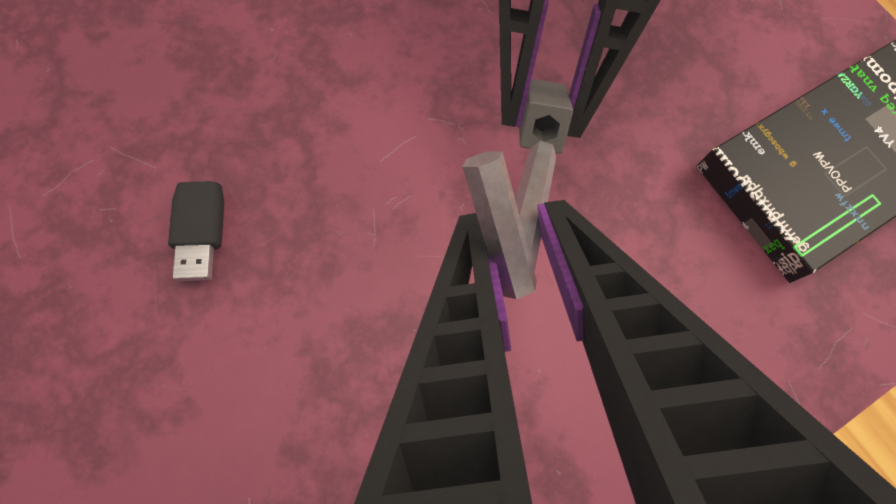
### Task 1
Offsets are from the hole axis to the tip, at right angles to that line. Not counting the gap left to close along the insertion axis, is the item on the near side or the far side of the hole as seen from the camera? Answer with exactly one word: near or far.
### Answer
far

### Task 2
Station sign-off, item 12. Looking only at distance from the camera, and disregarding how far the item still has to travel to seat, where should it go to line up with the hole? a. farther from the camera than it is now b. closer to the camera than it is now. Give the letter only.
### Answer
b

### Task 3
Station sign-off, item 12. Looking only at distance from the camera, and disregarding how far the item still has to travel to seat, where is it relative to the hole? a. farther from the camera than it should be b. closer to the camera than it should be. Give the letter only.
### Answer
a

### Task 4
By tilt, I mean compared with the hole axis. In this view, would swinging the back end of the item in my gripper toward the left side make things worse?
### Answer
Yes

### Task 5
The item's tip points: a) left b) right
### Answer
b

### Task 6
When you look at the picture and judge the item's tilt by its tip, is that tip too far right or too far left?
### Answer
The tip is too far right.

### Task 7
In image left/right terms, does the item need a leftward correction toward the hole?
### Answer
No

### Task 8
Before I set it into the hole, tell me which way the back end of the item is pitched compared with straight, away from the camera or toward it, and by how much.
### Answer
Toward the camera by 3°

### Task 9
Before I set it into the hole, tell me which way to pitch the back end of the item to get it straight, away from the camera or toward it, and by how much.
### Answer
Away from the camera by 3°
